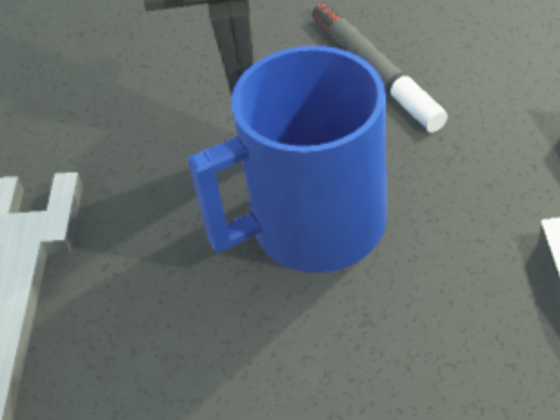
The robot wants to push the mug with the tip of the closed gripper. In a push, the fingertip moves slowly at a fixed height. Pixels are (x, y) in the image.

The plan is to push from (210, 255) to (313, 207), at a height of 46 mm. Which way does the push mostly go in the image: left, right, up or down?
right

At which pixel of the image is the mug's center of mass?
(305, 174)

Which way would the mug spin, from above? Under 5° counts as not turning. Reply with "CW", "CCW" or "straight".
CCW
